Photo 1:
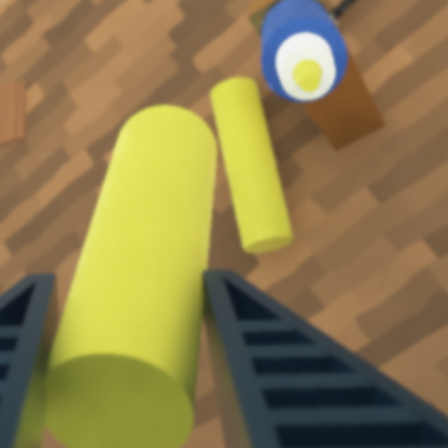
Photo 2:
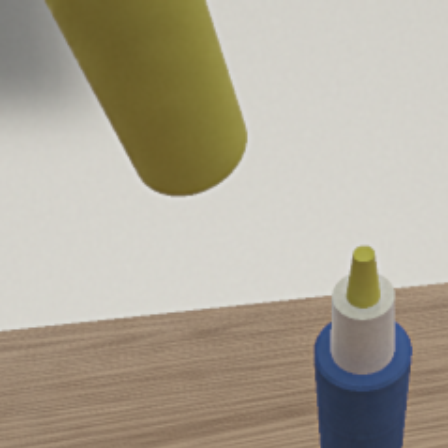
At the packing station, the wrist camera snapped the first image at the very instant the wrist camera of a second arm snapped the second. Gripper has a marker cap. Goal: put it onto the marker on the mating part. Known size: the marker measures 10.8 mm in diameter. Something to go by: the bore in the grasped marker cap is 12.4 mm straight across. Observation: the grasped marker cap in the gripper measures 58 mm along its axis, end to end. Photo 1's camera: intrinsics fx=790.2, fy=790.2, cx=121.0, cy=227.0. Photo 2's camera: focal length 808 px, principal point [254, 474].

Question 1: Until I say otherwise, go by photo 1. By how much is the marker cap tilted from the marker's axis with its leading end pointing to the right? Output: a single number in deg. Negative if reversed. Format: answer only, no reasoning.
-1.3
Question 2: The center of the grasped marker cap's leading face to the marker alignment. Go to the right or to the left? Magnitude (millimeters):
22.8 mm right
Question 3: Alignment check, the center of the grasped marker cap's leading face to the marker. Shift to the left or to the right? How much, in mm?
22.8 mm right
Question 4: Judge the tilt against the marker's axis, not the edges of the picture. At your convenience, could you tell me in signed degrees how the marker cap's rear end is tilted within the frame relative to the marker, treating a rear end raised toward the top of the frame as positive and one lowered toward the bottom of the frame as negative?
-11.8°
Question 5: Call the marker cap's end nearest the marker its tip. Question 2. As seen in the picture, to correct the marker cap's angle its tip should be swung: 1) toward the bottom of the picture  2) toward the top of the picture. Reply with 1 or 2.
1
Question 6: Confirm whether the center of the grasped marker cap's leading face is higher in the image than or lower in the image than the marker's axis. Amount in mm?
8.9 mm lower
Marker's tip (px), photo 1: [310, 83]
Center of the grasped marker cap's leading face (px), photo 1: [166, 150]
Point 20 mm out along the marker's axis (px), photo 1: [317, 109]
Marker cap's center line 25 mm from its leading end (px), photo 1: [149, 235]
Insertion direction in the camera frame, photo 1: [0.17, -0.36, 0.92]
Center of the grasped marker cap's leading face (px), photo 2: [190, 147]
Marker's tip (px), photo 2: [363, 253]
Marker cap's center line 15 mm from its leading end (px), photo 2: [154, 62]
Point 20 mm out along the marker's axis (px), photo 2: [365, 138]
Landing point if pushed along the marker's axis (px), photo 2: [207, 228]
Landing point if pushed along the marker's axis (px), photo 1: [176, 128]
